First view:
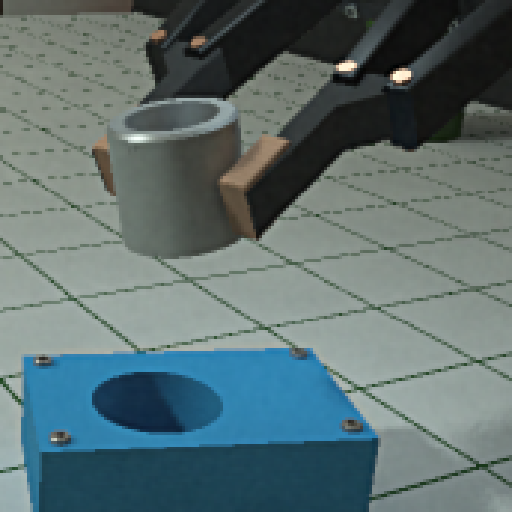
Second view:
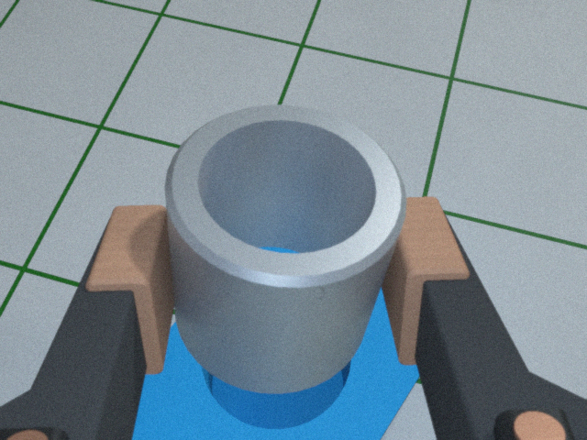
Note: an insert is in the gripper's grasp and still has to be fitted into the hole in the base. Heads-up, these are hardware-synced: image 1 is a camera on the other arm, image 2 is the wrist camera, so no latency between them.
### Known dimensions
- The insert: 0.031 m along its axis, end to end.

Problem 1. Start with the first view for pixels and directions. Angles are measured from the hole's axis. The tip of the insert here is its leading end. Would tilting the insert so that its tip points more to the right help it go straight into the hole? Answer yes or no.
no
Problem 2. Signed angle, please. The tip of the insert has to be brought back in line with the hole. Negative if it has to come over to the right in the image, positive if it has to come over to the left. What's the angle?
10°
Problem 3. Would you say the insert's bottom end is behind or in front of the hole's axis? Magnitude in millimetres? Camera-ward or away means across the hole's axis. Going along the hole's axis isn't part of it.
Behind, 5.1 mm
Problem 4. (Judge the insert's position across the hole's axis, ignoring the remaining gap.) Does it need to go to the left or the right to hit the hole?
left
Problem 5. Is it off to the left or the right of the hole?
right
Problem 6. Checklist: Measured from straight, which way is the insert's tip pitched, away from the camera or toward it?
The tip is pitched 4° away from the camera.
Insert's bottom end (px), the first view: (185, 232)
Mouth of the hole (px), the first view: (157, 400)
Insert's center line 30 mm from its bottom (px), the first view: (171, 119)
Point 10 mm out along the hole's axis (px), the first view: (159, 367)
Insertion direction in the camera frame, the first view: [-0.04, 0.93, 0.37]
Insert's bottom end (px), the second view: (272, 303)
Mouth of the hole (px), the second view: (276, 352)
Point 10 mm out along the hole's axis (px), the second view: (275, 338)
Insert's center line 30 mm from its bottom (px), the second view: (287, 185)
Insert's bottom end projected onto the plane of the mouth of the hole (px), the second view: (276, 380)
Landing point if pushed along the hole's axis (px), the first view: (174, 393)
